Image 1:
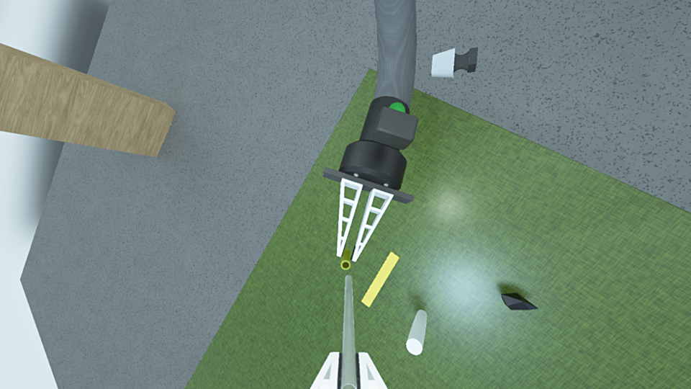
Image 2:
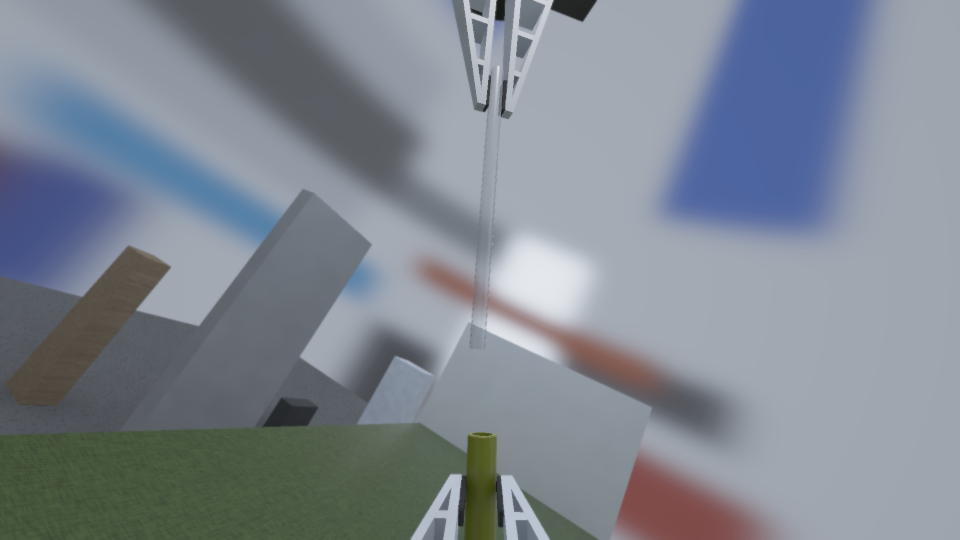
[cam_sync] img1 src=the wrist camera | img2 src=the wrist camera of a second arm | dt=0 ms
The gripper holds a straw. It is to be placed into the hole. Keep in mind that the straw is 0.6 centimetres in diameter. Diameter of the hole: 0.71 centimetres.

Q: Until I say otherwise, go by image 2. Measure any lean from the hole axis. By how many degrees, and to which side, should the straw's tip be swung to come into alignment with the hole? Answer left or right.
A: 2.7 degrees, right

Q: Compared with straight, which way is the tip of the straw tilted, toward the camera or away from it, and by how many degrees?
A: Away from the camera, 6.8°

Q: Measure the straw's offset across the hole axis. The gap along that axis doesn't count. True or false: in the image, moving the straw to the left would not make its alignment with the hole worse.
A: False
